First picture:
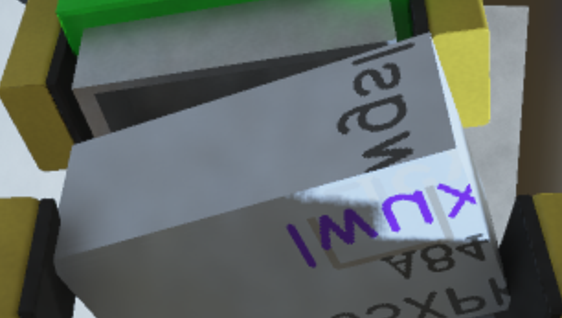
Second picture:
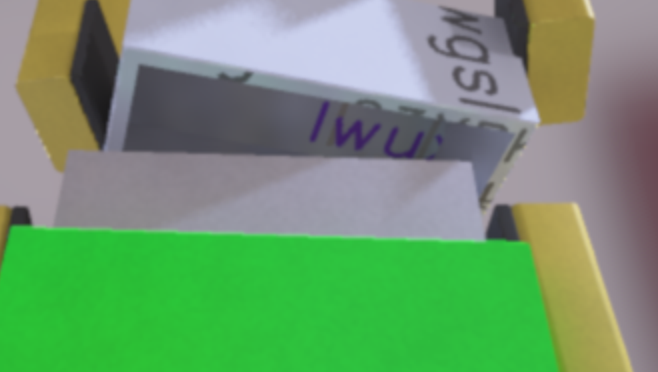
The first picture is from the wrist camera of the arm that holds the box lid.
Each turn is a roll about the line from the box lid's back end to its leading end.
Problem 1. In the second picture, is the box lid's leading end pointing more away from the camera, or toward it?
toward
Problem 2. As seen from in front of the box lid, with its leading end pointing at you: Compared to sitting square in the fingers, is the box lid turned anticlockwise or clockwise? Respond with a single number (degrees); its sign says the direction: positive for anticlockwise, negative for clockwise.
-23
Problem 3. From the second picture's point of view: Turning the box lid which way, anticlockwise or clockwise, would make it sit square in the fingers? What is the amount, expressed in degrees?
anticlockwise, 23 deg
